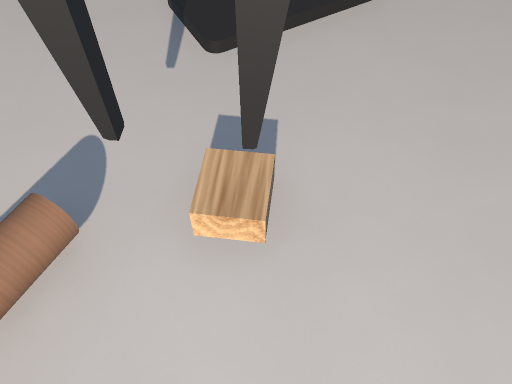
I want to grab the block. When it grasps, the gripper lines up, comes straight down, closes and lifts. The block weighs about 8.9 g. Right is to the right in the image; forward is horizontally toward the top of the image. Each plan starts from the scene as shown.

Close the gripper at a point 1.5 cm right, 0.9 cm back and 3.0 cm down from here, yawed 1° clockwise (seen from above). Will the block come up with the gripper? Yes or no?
Yes

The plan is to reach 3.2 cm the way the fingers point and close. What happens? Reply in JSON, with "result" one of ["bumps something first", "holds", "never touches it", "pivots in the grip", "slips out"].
{"result": "bumps something first"}

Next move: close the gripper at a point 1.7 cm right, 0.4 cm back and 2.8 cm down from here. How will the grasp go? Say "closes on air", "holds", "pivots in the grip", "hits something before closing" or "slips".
holds

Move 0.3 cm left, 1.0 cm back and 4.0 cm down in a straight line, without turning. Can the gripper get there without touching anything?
No

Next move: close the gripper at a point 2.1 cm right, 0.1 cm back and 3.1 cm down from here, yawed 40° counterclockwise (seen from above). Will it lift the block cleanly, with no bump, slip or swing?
No.
